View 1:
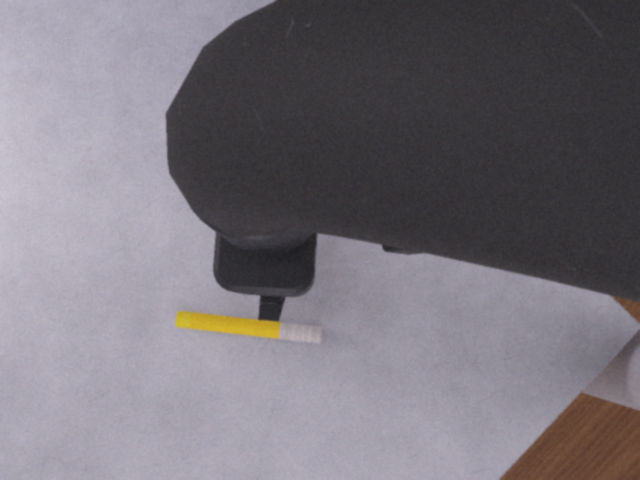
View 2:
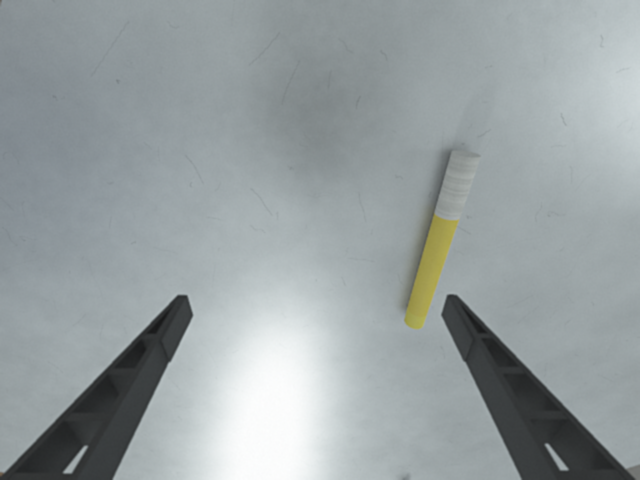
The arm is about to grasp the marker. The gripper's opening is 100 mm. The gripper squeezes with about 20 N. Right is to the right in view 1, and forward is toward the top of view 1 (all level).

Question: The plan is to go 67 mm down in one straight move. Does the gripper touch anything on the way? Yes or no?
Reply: No
